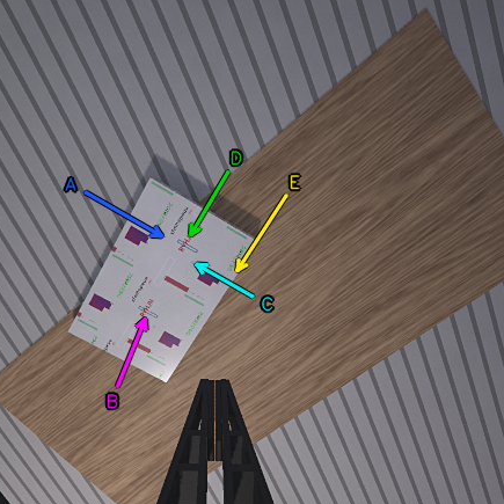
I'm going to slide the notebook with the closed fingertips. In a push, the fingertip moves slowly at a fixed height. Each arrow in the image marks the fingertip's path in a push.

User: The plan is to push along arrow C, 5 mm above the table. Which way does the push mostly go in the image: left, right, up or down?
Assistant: left

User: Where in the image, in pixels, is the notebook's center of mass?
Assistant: [160, 285]

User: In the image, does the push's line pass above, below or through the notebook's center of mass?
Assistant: Above it

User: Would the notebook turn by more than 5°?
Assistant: Yes
